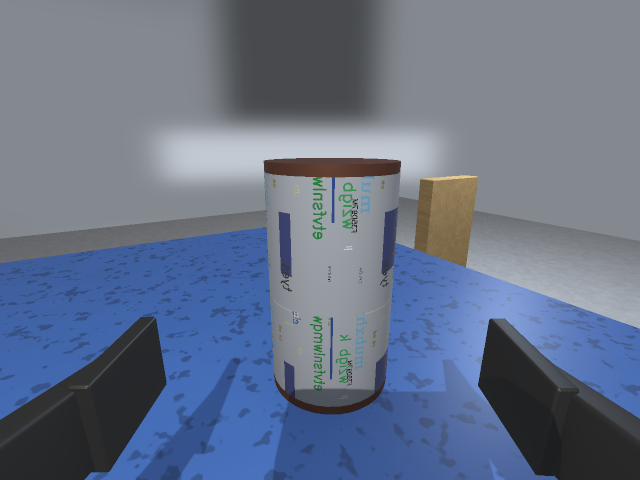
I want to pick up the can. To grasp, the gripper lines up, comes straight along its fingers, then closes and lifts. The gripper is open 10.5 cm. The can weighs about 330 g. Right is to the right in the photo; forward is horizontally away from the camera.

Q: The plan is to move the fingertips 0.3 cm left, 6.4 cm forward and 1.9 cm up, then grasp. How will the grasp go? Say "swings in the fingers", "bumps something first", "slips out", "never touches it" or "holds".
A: holds

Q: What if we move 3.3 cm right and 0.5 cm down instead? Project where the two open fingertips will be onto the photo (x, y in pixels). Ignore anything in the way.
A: [264, 364] and [581, 365]

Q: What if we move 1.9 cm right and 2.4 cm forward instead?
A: [238, 314] and [501, 315]

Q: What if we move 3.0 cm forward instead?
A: [196, 307] and [447, 308]
